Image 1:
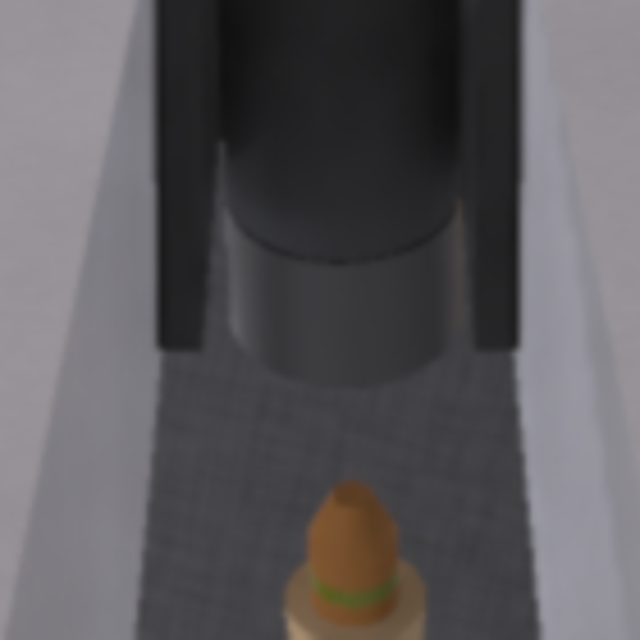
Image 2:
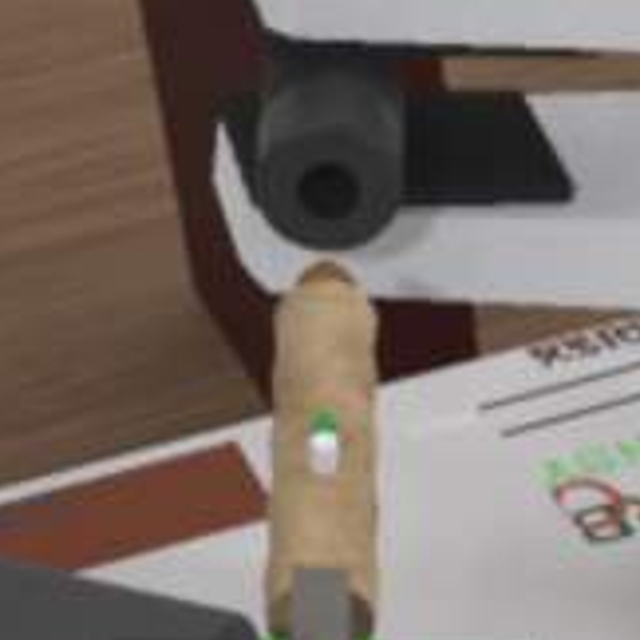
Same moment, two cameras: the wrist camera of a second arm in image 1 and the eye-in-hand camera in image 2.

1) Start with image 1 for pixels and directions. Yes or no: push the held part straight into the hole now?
Yes. It's lined up and straight, so push it straight in.
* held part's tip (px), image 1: (351, 494)
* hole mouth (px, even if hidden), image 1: (346, 319)
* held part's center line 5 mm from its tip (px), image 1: (354, 578)
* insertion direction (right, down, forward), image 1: [-0.02, -0.90, -0.43]
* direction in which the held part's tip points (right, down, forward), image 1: [-0.03, -0.91, -0.42]
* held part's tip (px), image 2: (326, 270)
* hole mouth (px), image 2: (328, 192)
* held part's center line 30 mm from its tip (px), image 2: (322, 559)
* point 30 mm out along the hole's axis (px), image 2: (319, 451)
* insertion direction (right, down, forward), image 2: [0.03, -0.66, 0.75]
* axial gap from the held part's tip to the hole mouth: 10.1 mm
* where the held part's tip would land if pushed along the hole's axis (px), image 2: (329, 192)
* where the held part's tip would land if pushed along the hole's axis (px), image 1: (347, 320)
